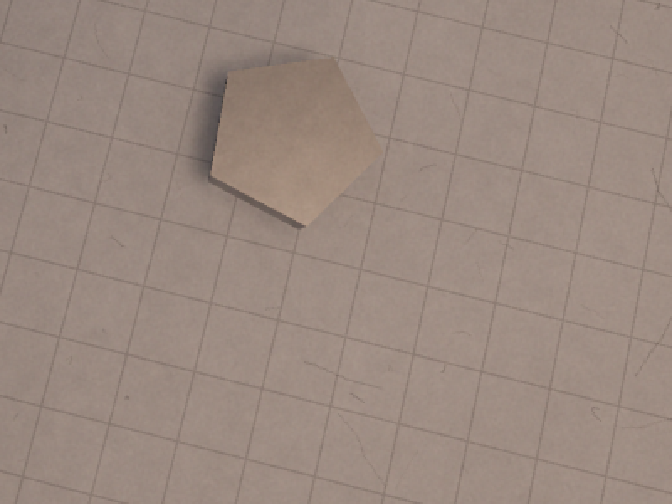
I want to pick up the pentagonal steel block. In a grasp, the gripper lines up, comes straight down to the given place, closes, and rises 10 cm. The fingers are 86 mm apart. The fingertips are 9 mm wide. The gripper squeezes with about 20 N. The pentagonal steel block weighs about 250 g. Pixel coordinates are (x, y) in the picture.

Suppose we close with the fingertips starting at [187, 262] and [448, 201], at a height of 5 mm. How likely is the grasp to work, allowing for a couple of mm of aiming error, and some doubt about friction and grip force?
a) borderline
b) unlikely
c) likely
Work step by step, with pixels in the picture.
Way in: clear.
The fingers overlap it by 12 mm from their tips.
They only catch its edge, so the first finger pushes it aside.
Answer: b
